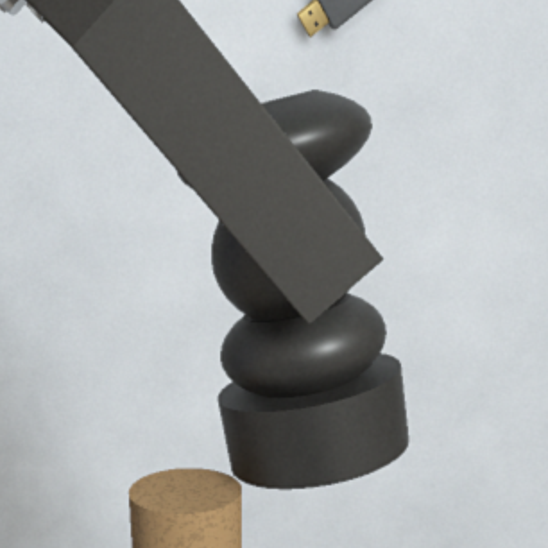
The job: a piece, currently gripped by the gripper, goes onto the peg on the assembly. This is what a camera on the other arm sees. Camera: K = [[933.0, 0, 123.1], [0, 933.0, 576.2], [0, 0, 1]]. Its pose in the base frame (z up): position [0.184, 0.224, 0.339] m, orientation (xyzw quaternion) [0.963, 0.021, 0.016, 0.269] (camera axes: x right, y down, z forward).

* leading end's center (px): (318, 454)
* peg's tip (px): (185, 489)
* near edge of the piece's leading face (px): (323, 486)
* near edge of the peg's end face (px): (181, 514)
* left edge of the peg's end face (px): (128, 490)
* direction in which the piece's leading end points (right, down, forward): [0.23, 0.88, 0.42]
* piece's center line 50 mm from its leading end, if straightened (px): (332, 141)
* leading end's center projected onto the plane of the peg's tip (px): (317, 469)
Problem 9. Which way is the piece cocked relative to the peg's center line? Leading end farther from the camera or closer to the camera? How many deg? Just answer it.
closer, 2.0 degrees
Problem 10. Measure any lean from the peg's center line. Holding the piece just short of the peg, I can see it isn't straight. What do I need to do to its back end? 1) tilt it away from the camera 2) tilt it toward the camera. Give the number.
2
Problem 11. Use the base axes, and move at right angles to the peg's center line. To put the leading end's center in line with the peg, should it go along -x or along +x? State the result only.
-x
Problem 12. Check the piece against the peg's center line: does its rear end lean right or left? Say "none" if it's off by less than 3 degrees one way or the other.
left
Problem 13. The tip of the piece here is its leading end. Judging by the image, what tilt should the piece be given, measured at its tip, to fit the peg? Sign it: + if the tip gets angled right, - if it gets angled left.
-10.2°
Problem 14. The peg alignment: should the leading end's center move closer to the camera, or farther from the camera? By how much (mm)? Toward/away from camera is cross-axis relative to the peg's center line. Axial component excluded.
closer, 9 mm
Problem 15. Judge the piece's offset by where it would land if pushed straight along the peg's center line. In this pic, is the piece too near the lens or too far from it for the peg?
Too far
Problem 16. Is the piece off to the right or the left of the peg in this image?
The right
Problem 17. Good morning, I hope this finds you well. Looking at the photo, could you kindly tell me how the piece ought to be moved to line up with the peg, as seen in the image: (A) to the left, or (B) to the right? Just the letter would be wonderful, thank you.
A
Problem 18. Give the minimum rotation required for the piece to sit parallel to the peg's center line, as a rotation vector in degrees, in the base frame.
[3, 0, -10]
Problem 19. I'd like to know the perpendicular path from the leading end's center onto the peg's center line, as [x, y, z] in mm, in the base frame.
[-23.8, -2.3, 5.4]
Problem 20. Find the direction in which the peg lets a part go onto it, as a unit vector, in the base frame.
[0.11, -0.99, 0.04]
